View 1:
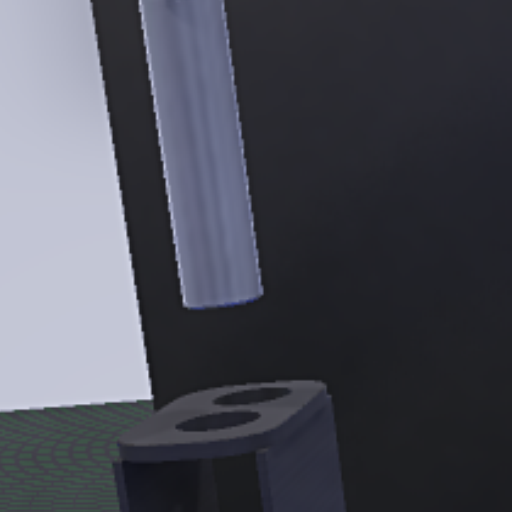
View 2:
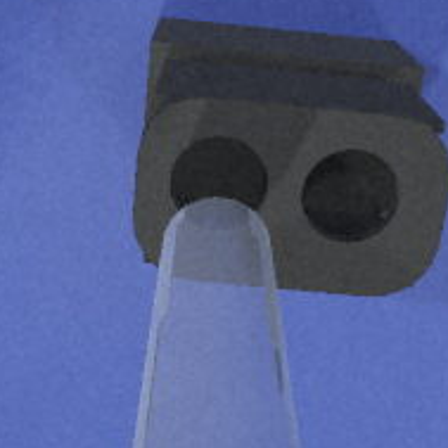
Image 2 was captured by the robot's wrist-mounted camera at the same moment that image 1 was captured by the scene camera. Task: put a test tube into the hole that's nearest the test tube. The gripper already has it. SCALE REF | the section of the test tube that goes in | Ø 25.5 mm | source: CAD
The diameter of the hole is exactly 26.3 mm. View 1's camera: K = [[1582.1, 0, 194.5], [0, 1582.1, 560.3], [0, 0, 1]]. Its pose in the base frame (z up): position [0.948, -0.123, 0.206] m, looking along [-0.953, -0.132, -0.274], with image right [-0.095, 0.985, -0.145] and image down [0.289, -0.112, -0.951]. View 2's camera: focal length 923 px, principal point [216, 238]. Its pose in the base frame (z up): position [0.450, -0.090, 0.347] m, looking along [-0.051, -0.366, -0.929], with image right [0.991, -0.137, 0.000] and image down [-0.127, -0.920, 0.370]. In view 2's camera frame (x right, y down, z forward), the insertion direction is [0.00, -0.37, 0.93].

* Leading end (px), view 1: [223, 302]
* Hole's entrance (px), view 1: [252, 396]
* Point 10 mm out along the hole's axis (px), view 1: [247, 366]
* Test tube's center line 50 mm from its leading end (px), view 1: [201, 143]
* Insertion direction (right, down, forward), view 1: [0.14, 0.95, 0.27]
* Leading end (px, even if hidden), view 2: [216, 246]
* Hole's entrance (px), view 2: [218, 184]
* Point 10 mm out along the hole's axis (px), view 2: [218, 196]
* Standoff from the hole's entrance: 31.2 mm
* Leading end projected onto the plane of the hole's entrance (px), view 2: [216, 202]
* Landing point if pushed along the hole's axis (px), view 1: [237, 397]

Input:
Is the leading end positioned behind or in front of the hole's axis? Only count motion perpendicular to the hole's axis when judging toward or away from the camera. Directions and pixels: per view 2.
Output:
Behind

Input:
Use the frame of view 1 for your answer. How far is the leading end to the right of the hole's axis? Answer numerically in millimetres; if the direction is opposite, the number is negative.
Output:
-4.9
